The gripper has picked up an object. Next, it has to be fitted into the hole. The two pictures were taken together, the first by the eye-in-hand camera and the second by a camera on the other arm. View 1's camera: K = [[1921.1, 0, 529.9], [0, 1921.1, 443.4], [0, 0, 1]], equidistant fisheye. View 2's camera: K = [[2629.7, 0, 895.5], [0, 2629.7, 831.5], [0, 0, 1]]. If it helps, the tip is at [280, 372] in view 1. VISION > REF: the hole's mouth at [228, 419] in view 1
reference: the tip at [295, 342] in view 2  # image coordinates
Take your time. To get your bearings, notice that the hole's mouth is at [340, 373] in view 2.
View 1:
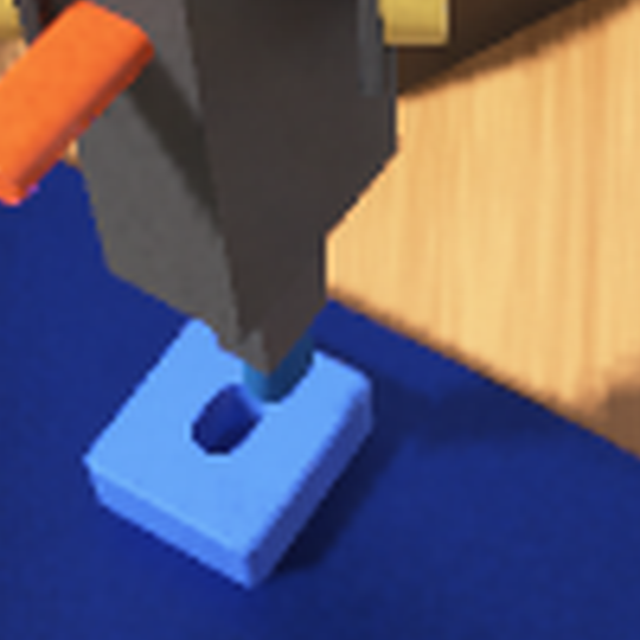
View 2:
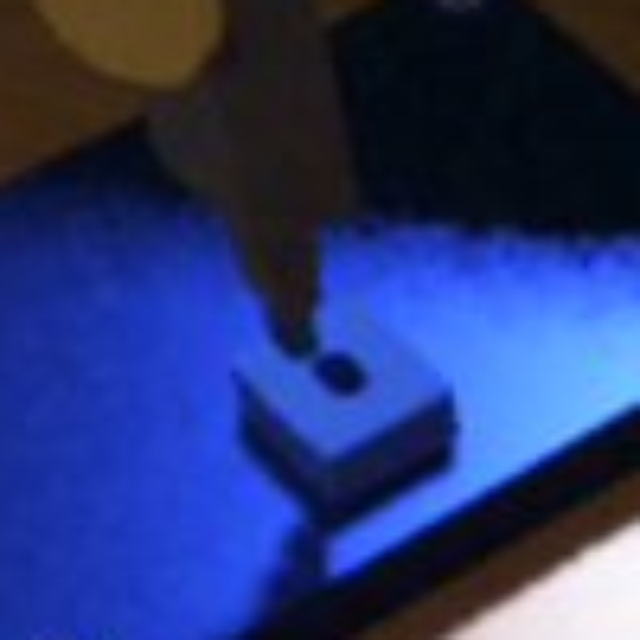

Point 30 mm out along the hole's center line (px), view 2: [282, 112]
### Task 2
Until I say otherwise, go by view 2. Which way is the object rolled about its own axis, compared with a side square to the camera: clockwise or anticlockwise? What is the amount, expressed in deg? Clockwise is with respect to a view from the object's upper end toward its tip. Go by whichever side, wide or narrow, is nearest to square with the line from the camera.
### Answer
Unclear from this view: probably between 16° anticlockwise and 50° anticlockwise. I'd look again from closer, or from another side.
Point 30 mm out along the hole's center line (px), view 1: [176, 158]
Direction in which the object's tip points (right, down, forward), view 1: [-0.03, 0.49, 0.87]
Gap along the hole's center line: 0.77 cm
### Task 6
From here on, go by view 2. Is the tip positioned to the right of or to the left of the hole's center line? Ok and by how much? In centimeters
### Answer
0.32 cm left
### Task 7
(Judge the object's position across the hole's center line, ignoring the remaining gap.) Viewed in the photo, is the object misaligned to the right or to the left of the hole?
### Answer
Left
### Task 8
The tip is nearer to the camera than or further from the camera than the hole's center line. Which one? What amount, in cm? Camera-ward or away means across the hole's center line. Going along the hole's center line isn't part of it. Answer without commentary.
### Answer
0.30 cm nearer
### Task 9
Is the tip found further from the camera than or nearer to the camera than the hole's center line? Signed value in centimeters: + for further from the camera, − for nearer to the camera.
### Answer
-0.30
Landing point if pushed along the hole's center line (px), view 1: [288, 430]
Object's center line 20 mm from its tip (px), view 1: [253, 193]
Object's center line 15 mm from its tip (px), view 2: [264, 212]
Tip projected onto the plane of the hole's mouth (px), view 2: [310, 404]
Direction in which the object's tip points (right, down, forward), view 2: [-0.02, 0.56, 0.83]
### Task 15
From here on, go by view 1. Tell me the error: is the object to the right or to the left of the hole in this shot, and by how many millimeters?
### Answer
To the right, 4.1 millimeters
